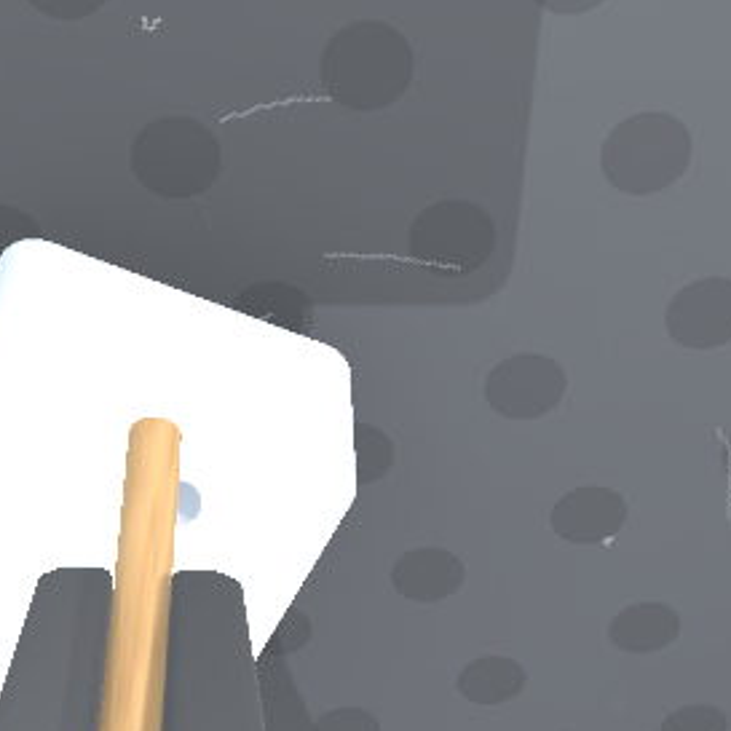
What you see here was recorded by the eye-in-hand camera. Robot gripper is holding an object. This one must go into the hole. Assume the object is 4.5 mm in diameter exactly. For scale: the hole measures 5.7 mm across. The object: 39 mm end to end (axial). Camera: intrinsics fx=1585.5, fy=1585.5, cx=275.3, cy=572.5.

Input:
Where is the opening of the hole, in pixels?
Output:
(171,502)
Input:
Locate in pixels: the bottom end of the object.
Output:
(154,435)
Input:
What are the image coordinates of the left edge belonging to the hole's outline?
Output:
(140,500)
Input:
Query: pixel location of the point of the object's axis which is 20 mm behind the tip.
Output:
(140,614)
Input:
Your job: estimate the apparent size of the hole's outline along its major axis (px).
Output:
63
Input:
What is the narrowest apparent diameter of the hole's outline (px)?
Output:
48
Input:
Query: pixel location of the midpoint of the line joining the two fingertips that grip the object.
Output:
(142,591)
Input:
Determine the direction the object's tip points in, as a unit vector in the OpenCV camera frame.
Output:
[0.00, -0.74, 0.68]
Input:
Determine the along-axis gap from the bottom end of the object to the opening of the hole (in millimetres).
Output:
4.2
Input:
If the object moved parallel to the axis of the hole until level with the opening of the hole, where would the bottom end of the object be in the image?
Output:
(157,406)
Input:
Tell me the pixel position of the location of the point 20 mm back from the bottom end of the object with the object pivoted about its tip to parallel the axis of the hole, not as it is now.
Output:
(139,596)
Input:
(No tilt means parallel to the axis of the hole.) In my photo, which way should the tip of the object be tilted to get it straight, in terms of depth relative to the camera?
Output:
Away from the camera
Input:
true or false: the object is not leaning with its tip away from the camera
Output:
true
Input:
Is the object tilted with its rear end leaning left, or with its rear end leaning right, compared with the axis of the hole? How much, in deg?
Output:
0°
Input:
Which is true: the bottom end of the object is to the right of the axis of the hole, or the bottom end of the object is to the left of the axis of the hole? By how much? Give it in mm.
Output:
1.9 mm left
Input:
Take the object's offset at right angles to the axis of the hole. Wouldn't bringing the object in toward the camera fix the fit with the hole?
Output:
No
